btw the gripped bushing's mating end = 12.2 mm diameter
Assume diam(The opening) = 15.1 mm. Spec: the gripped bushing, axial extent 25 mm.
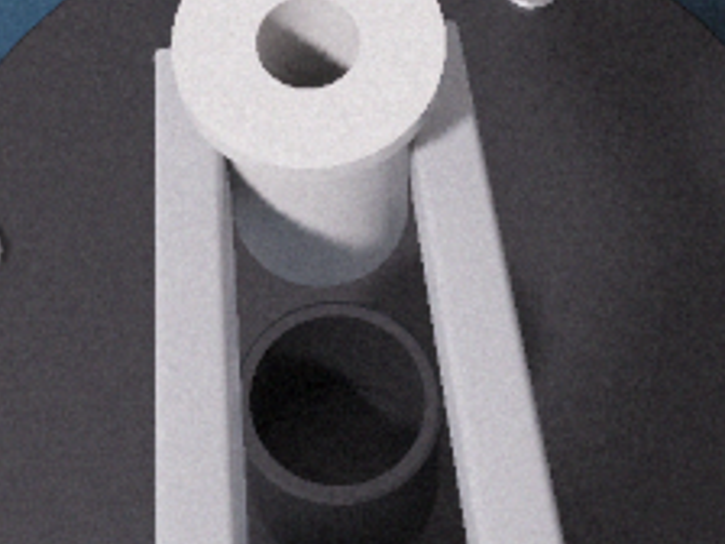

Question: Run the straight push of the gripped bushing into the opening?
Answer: Yes. It's lined up and straight, so push it straight in.
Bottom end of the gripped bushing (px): [320, 203]
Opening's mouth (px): [337, 399]
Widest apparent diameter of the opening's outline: 176 px
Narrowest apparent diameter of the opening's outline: 170 px
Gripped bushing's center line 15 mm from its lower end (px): [313, 114]
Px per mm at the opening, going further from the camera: 11.4
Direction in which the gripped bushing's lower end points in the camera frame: [0.10, 0.49, 0.87]
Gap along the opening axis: 41.9 mm
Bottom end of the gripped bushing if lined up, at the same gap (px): [322, 215]
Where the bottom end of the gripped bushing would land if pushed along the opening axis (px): [335, 388]
